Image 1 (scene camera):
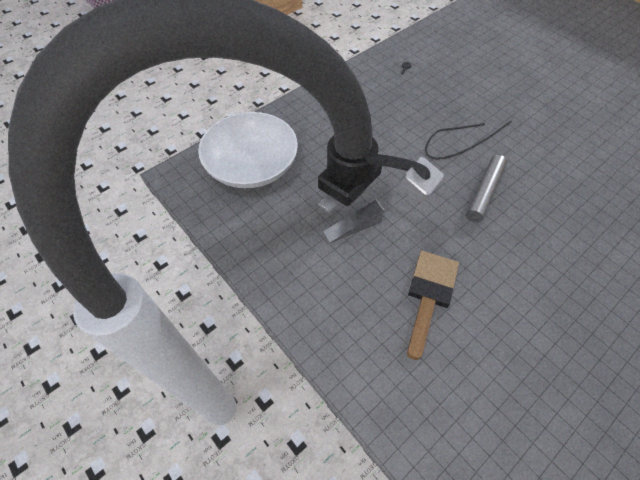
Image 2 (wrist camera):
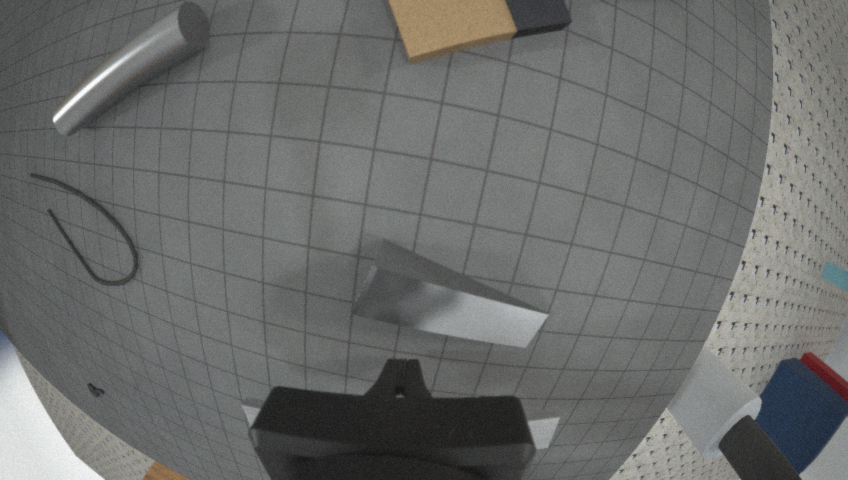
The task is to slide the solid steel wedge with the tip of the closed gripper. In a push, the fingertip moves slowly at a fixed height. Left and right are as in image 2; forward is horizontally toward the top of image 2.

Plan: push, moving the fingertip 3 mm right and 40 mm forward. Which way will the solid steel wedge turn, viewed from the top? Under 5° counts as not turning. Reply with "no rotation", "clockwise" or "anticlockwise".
clockwise

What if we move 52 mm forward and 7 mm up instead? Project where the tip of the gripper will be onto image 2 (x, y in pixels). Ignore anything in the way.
(398, 272)

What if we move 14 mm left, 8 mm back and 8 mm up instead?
(375, 383)

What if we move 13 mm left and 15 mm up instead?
(372, 381)
